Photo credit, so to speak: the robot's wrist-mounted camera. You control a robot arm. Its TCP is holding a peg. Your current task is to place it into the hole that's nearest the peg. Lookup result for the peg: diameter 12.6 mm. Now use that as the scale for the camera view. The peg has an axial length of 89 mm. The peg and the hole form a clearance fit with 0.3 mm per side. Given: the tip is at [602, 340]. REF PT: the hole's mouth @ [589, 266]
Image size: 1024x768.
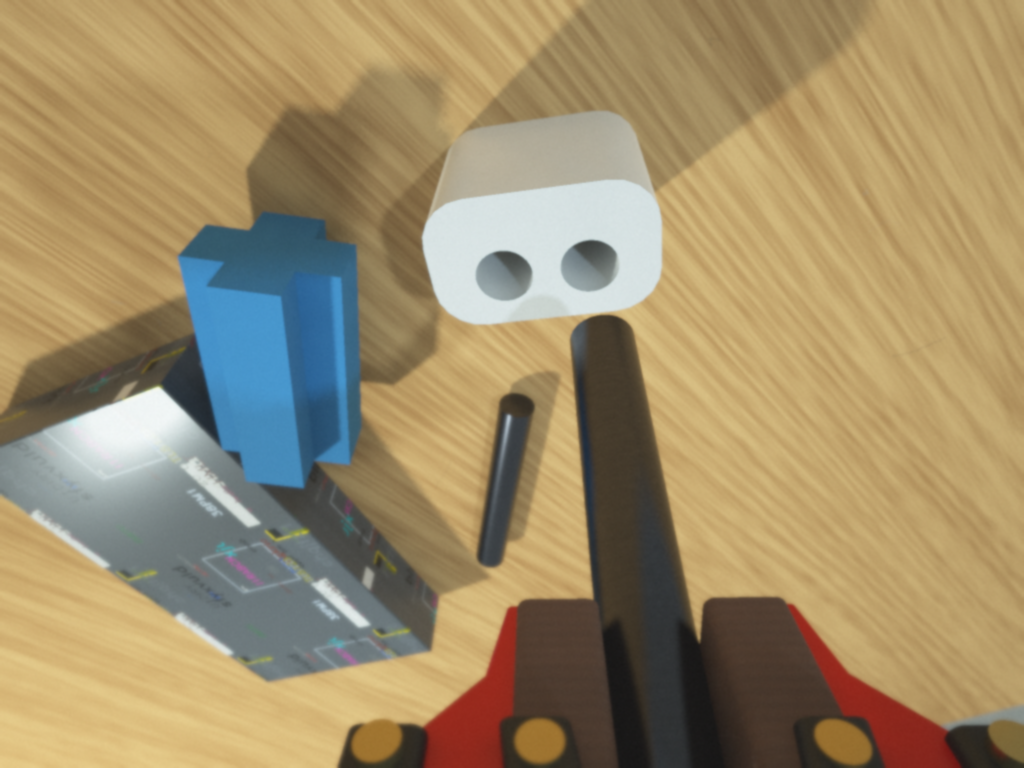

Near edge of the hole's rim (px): [586, 239]
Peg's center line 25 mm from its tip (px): [616, 436]
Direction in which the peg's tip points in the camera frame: [0.01, -0.69, 0.73]
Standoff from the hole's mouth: 26 mm
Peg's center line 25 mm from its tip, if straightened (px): [612, 430]
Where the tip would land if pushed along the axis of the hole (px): [594, 272]
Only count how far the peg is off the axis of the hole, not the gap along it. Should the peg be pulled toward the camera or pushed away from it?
pulled
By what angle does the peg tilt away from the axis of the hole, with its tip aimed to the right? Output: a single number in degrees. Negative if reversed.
-1
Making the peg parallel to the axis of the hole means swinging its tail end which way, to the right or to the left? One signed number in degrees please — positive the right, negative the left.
-1
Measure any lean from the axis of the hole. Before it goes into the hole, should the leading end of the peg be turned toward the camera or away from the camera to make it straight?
away
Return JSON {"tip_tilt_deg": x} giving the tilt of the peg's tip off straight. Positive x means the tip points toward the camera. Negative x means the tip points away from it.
{"tip_tilt_deg": 3}
